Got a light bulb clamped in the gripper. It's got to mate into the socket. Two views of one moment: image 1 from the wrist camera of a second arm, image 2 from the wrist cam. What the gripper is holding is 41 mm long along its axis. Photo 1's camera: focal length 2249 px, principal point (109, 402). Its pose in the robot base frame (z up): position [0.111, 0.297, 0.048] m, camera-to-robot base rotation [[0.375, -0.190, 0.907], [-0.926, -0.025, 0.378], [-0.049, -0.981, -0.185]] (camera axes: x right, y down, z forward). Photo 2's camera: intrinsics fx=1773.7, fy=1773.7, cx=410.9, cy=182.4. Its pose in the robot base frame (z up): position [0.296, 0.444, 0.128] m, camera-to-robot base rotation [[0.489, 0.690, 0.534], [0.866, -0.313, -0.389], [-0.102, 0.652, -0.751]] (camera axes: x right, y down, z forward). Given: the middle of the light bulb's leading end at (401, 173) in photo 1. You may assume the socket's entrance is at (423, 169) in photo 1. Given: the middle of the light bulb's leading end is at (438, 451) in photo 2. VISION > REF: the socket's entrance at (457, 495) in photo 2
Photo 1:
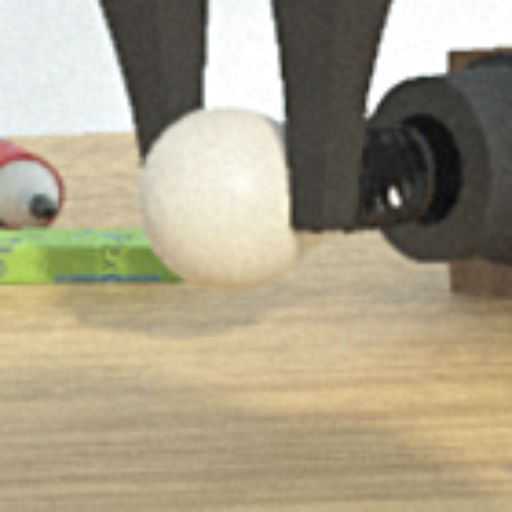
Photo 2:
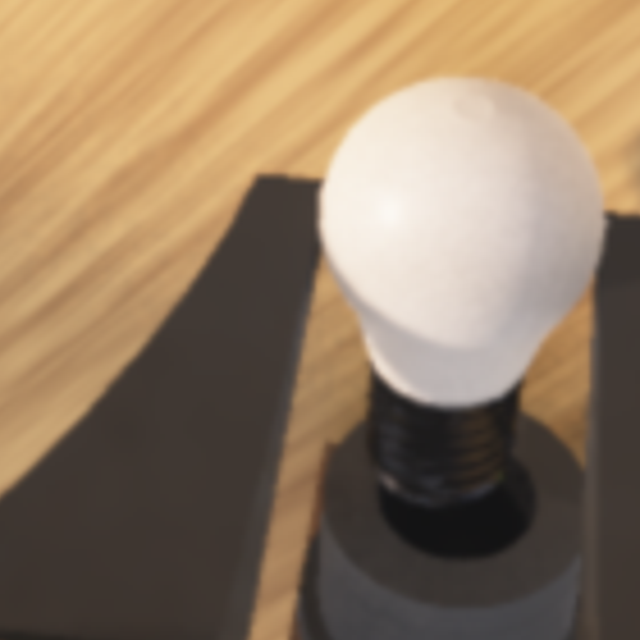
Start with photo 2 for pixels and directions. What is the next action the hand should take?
Move the light bulb 2 mm right. Then guide it straight in.
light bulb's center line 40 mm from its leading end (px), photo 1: (159, 208)
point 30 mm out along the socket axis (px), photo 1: (250, 190)
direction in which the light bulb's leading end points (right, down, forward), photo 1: [0.82, -0.16, 0.56]
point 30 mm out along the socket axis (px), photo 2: (483, 268)
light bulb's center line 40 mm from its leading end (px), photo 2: (473, 112)
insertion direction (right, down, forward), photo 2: [-0.06, 0.75, 0.66]
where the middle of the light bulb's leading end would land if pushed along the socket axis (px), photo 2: (433, 492)
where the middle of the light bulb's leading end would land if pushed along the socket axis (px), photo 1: (434, 169)
